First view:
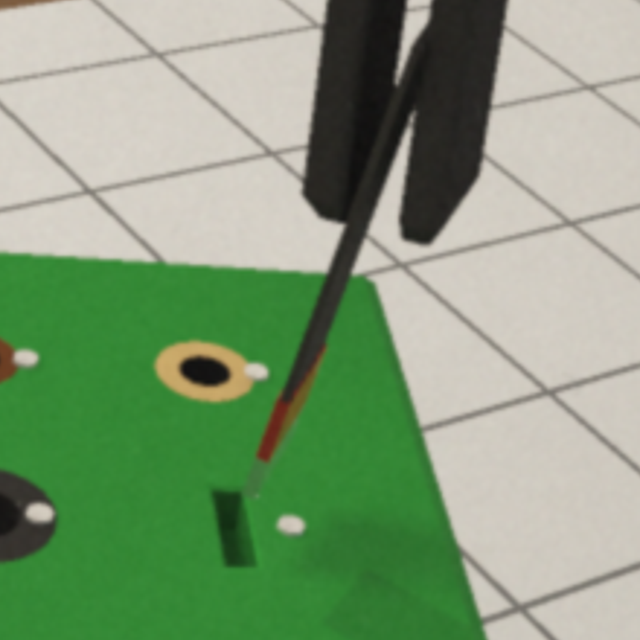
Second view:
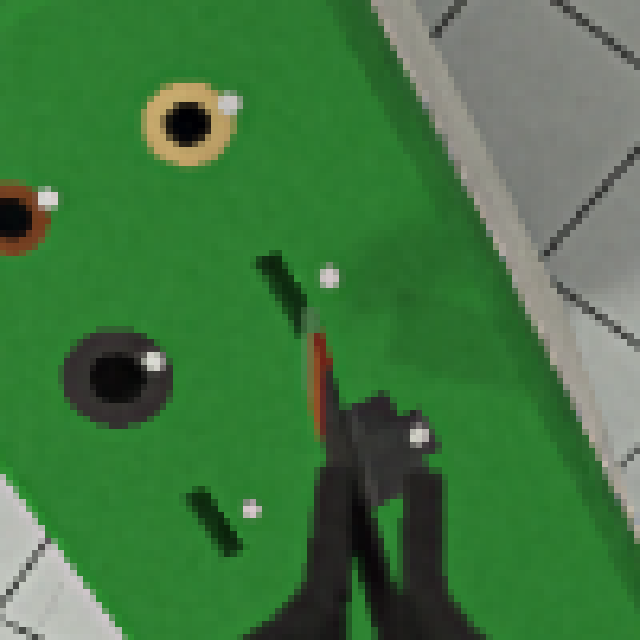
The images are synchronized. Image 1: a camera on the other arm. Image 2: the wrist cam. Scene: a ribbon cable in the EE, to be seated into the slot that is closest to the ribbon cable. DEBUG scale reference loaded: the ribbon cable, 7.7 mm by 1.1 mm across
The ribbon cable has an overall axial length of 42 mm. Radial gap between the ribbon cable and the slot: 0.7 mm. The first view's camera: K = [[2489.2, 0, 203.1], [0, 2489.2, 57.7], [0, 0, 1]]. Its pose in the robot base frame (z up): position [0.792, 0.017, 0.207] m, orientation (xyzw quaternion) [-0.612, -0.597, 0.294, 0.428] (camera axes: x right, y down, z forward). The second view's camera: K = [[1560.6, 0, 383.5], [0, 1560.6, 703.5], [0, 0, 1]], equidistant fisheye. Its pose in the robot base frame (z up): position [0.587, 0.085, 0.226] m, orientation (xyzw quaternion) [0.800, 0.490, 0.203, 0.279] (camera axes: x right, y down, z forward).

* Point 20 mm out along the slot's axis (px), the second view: [289, 394]
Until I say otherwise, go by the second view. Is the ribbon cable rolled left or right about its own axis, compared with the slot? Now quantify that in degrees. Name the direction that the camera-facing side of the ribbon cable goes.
Right, 28°
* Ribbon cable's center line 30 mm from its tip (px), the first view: [381, 161]
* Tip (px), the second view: [309, 343]
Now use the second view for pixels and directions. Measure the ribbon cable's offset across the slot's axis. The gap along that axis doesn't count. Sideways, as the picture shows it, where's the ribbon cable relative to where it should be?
Too far right
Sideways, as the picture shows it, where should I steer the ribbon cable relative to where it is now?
Further left
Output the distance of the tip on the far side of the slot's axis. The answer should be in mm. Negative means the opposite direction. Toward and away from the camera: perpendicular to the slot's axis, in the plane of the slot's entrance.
1.5
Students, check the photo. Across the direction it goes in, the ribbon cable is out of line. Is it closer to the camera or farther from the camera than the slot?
Farther
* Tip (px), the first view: [266, 466]
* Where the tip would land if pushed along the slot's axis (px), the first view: [250, 544]
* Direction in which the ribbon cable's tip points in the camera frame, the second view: [-0.19, -0.71, 0.67]
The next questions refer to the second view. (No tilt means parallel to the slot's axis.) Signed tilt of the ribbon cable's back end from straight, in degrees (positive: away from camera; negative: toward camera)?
+6°
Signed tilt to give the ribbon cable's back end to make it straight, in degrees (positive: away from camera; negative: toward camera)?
-6°
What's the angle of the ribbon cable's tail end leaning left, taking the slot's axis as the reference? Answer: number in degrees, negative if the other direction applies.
-8
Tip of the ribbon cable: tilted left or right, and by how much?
Left by 8°
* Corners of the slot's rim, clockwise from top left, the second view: [255, 262], [278, 251], [322, 326], [299, 337]
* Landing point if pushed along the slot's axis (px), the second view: [308, 308]
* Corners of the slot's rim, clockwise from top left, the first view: [212, 487], [243, 488], [258, 565], [226, 563]
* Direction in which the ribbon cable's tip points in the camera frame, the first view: [-0.24, 0.78, 0.58]
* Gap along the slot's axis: 7.4 mm
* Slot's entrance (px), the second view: [289, 294]
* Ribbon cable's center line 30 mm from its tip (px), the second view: [367, 550]
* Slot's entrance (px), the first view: [235, 525]
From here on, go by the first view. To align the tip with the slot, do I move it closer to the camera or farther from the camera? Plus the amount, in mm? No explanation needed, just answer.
Farther, 1.9 mm
